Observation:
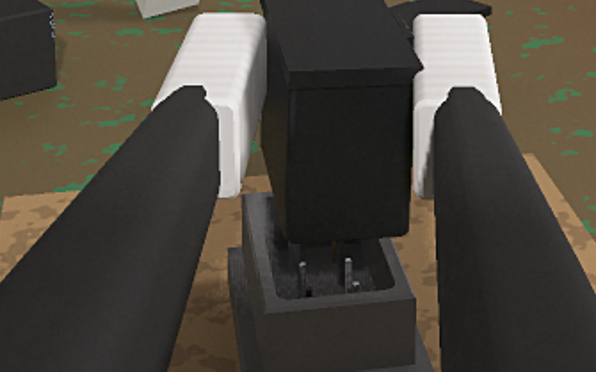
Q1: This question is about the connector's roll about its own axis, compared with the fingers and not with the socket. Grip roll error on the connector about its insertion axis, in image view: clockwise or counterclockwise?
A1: counterclockwise

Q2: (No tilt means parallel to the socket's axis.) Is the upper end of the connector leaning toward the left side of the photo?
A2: No

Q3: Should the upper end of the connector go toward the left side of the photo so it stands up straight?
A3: Yes

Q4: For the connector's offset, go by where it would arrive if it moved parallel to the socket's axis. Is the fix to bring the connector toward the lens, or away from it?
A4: Away from the lens, 10 mm.

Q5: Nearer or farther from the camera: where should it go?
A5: farther

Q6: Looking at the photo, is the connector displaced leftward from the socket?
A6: No

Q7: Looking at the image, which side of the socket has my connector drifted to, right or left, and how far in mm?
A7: Right, 1 mm

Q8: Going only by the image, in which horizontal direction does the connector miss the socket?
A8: Rightward
